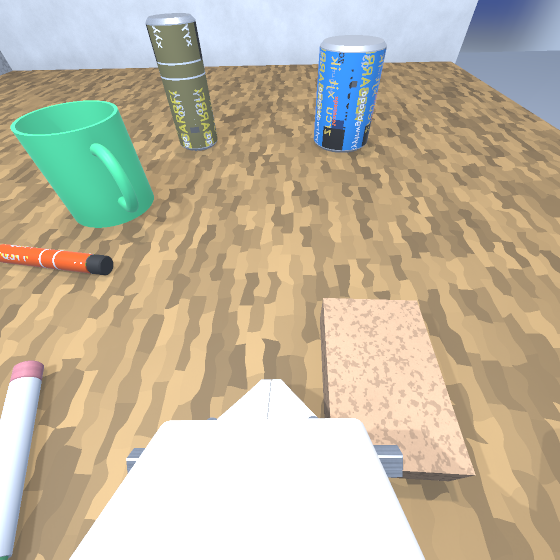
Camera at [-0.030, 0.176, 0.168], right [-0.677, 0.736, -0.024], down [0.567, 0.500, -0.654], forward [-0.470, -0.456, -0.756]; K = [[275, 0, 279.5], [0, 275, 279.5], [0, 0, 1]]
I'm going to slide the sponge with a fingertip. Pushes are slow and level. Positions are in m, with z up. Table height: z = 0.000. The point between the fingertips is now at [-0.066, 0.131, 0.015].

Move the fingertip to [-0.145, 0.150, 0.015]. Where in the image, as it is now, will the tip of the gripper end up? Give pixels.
[373, 313]

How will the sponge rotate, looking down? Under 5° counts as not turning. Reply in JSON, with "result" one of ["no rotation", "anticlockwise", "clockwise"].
{"result": "clockwise"}

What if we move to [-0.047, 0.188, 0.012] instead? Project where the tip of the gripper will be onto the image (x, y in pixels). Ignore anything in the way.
[332, 504]

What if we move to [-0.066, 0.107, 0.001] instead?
[244, 364]

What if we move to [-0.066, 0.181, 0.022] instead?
[348, 449]

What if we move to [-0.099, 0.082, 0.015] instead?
[252, 300]
